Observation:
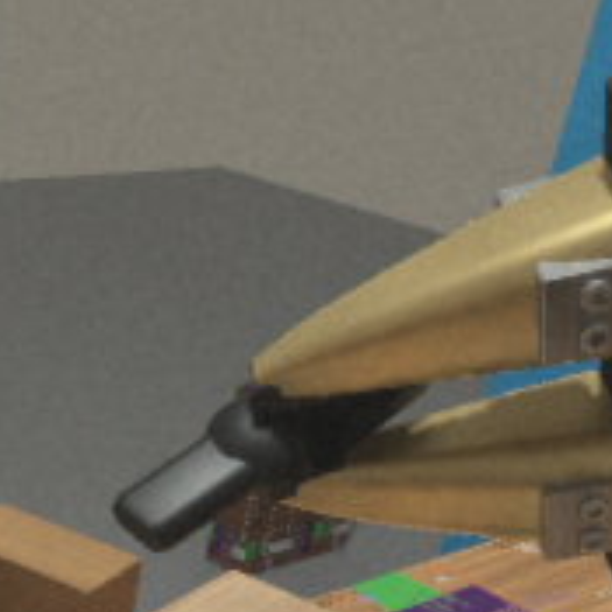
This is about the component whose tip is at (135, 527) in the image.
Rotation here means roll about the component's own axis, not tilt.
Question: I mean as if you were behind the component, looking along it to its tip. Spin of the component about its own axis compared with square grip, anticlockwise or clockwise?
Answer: anticlockwise
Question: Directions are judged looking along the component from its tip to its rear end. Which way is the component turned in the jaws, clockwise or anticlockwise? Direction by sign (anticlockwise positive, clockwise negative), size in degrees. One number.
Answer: -13
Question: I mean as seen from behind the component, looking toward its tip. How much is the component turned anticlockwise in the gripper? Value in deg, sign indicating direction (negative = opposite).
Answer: +13
